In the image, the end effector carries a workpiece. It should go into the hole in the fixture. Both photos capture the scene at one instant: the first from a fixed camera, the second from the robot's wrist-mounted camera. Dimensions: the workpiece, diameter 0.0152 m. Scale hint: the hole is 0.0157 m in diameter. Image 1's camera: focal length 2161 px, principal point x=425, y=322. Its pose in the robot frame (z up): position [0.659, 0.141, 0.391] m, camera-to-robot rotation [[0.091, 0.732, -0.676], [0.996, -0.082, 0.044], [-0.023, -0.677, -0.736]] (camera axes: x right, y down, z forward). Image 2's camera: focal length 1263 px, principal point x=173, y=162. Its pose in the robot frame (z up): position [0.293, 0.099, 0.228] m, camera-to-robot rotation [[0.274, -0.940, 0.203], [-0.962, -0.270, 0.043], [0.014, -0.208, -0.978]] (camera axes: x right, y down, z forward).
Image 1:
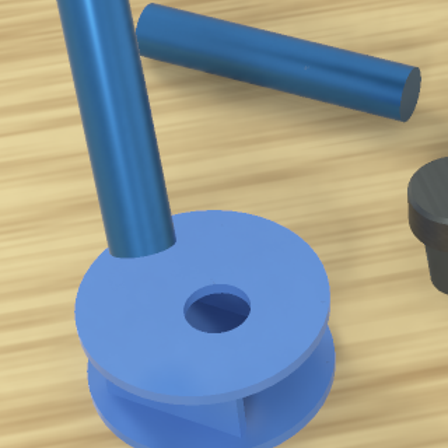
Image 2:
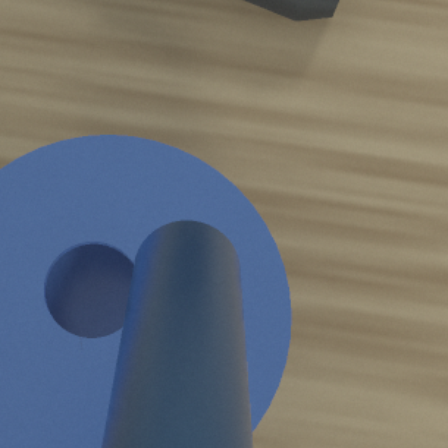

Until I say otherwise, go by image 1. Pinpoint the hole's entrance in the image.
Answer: x=217, y=308
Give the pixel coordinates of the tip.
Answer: x=142, y=245
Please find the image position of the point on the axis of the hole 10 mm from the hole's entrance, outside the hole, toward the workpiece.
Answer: x=213, y=278
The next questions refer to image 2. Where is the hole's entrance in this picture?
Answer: x=92, y=289
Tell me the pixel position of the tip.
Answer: x=187, y=271
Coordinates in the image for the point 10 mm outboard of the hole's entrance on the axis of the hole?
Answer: x=89, y=282
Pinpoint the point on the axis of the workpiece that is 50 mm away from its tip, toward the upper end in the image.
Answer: x=178, y=432
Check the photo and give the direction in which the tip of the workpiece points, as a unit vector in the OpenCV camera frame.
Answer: [0.03, -0.25, 0.97]
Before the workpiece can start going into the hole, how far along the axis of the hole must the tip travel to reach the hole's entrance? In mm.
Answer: 26 mm
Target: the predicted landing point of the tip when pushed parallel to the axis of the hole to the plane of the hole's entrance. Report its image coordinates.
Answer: x=182, y=291
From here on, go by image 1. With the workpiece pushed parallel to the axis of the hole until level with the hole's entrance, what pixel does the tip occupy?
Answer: x=156, y=325
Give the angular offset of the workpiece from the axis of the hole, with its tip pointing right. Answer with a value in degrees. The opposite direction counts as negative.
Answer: +2
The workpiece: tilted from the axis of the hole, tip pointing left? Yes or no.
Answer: no
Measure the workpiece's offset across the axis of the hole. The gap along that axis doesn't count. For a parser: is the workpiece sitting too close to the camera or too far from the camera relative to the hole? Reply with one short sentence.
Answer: It is too close to the camera.
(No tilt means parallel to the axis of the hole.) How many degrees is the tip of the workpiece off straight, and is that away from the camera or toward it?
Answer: 26°, toward the camera
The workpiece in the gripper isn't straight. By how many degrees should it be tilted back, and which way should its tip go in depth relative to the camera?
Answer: 26°, tip away from the camera
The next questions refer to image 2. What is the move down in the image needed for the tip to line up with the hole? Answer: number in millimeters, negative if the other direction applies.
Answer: 0
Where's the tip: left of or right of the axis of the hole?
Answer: right
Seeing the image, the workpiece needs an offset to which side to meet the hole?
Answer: The left
